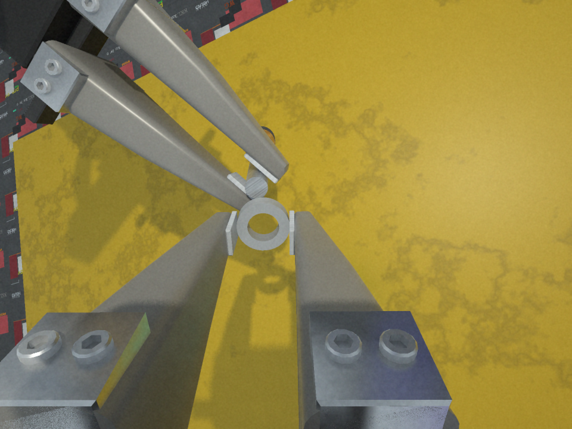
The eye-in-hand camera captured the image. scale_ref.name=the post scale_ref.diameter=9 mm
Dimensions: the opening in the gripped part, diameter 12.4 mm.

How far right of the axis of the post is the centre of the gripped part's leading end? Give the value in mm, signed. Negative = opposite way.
3.8
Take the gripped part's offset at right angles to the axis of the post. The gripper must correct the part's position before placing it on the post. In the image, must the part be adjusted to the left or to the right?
To the left
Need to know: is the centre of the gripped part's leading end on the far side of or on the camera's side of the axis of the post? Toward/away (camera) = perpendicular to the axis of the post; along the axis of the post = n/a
far side
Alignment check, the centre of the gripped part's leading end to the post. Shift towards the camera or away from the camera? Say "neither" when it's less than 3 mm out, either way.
towards
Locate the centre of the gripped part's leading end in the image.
(263, 220)
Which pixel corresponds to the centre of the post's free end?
(256, 187)
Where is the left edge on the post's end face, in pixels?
(244, 186)
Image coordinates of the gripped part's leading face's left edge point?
(237, 218)
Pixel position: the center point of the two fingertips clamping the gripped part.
(263, 222)
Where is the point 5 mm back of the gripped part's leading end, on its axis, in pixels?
(263, 226)
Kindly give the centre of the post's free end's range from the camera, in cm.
13.0 cm
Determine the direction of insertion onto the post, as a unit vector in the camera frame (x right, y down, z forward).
[-0.04, -0.42, 0.91]
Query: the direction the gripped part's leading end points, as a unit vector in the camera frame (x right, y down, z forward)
[-0.04, -0.42, 0.91]
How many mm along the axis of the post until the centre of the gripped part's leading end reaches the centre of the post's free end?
0.2 mm
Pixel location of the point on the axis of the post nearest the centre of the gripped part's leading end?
(256, 187)
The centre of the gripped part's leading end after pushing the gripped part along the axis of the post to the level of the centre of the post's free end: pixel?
(263, 220)
